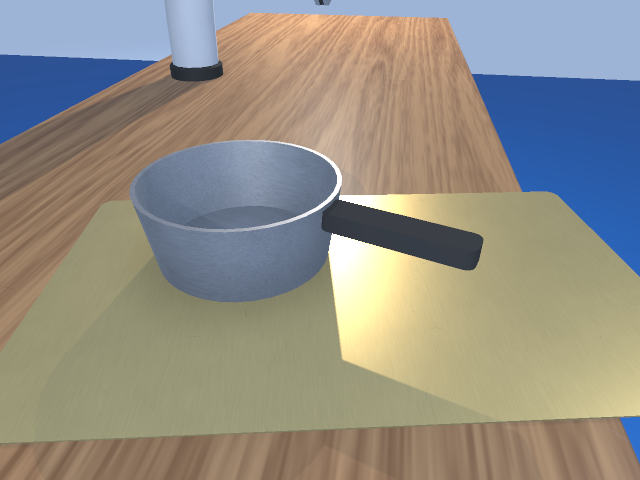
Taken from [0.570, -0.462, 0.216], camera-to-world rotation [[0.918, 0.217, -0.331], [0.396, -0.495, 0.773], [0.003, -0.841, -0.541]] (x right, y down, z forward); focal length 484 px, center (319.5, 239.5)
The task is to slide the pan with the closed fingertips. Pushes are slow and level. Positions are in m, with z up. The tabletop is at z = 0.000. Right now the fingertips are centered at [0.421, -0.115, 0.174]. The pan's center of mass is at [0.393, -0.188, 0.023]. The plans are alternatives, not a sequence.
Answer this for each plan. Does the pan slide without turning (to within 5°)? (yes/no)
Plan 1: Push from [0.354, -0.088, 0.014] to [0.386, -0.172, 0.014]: yes
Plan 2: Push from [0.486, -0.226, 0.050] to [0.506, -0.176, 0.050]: no
